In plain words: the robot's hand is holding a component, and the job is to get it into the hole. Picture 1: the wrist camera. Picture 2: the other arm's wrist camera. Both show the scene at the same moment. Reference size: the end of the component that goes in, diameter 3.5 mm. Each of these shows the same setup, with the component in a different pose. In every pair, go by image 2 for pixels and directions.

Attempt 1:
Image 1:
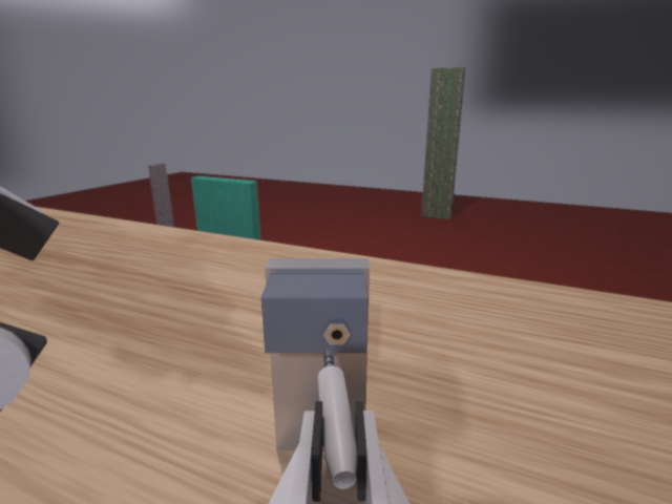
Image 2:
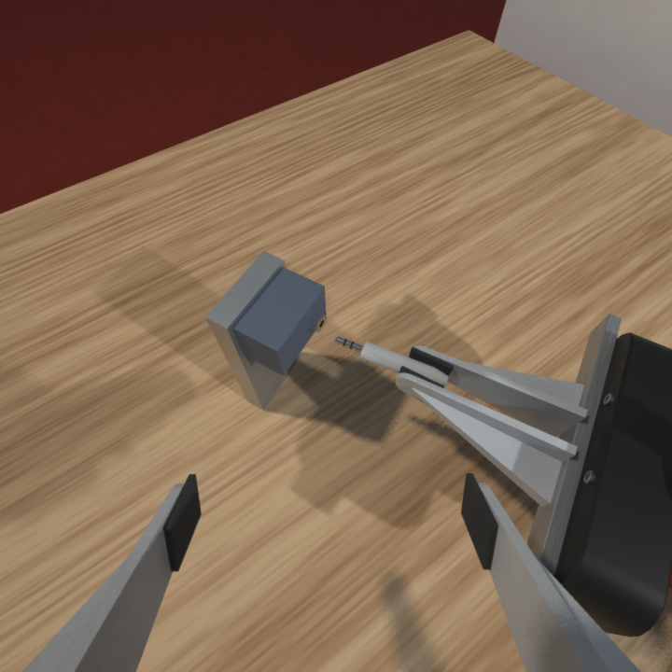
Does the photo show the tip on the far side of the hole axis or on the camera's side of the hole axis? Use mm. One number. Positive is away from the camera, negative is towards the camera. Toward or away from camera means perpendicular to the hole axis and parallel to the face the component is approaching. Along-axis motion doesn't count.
-0.1

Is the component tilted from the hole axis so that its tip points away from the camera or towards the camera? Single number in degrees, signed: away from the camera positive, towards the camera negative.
-3

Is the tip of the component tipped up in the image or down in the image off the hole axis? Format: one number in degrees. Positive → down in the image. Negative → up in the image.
5
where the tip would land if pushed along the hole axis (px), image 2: (318, 330)
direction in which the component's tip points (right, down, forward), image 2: [-0.91, -0.35, 0.21]

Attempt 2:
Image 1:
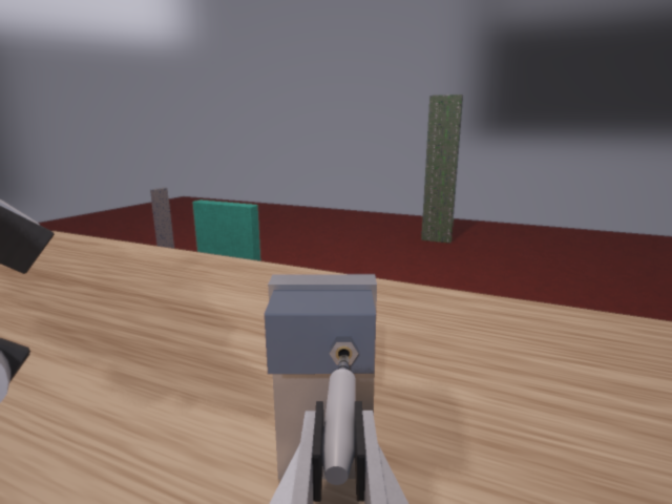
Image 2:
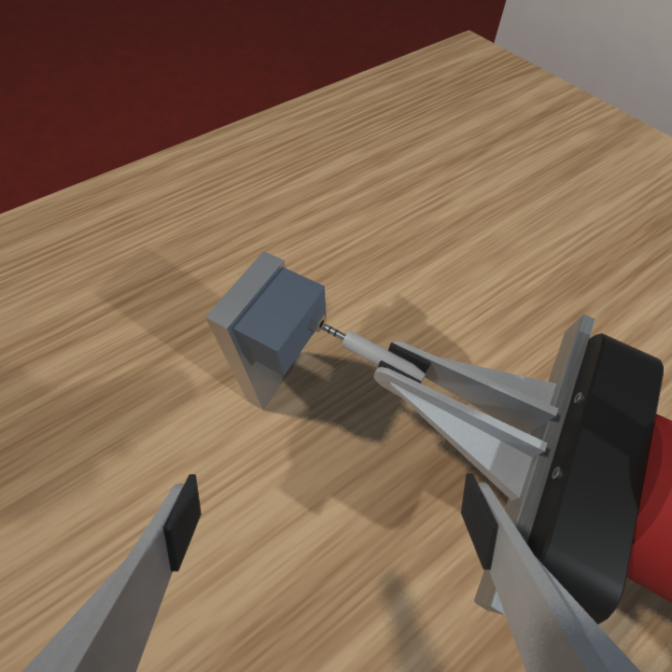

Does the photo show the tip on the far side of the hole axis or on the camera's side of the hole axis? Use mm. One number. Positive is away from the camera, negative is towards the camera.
1.6

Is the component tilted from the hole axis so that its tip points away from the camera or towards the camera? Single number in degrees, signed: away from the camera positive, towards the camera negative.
1

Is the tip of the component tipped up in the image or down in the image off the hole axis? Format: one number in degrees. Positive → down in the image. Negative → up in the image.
-2
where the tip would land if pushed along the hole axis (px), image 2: (321, 325)
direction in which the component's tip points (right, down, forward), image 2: [-0.84, -0.45, 0.29]

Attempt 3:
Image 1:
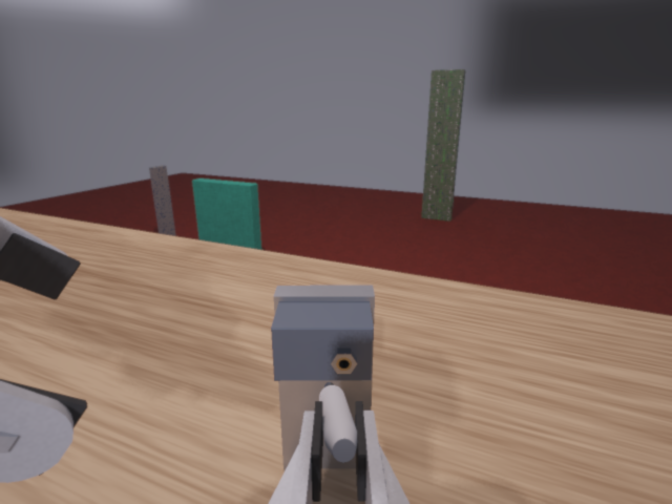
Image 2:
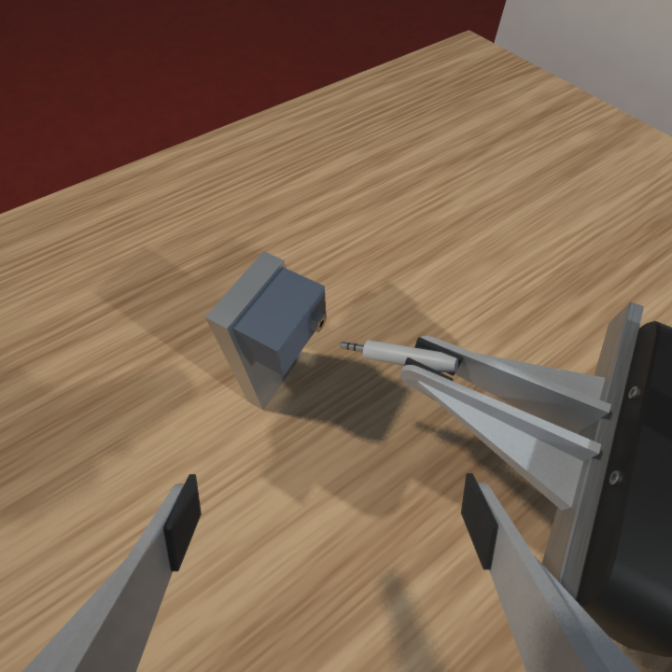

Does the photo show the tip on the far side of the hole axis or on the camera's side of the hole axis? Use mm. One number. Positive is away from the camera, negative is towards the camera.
-2.5

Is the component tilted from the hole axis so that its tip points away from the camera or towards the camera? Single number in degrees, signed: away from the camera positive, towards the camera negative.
17

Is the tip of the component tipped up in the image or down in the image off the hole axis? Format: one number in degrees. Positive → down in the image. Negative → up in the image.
14
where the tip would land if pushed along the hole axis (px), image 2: (315, 332)
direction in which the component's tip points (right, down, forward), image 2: [-0.85, -0.14, 0.51]

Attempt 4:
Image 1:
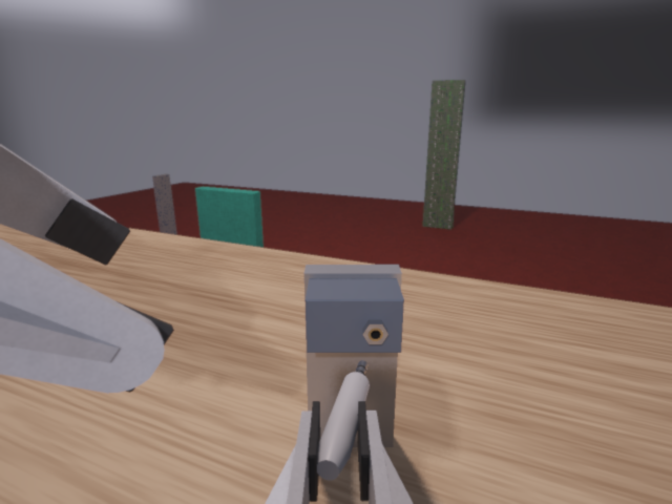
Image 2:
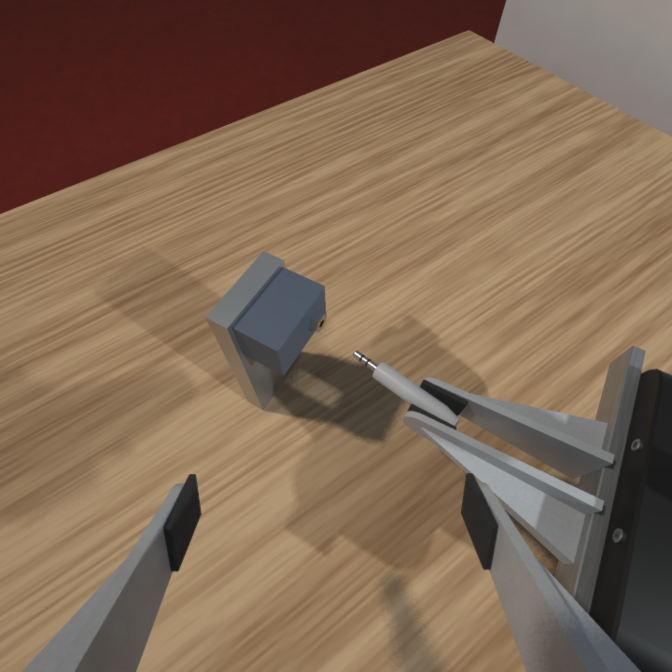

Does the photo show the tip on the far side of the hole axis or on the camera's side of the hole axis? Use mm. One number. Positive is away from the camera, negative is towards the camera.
-2.9

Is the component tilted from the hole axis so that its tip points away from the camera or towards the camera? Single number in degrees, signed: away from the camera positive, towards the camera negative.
10

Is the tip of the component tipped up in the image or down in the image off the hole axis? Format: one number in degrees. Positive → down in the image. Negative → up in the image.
-8
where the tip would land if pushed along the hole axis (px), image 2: (314, 333)
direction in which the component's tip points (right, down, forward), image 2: [-0.74, -0.52, 0.43]

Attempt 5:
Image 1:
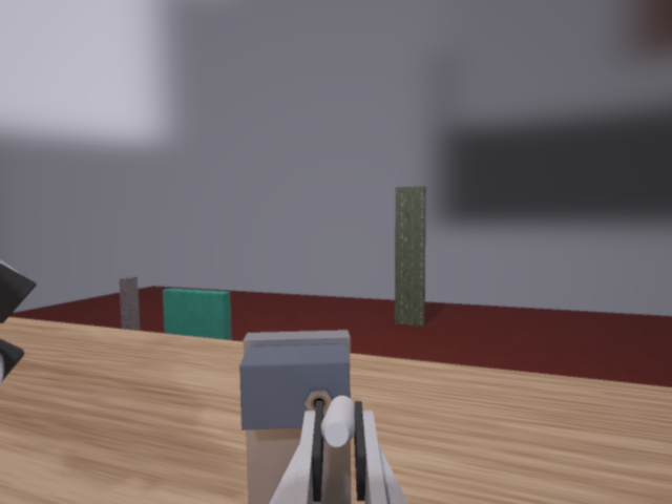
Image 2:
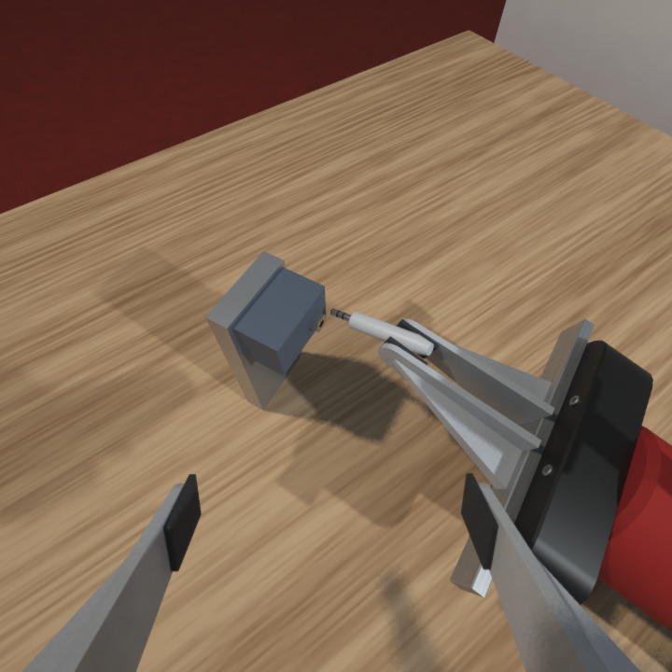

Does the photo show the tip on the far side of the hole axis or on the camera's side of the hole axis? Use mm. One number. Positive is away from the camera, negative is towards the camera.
4.5

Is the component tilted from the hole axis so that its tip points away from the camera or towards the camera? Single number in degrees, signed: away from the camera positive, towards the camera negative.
18

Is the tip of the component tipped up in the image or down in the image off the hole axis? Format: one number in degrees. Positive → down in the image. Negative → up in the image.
3
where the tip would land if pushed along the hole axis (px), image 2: (330, 310)
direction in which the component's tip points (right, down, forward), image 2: [-0.77, -0.33, 0.54]
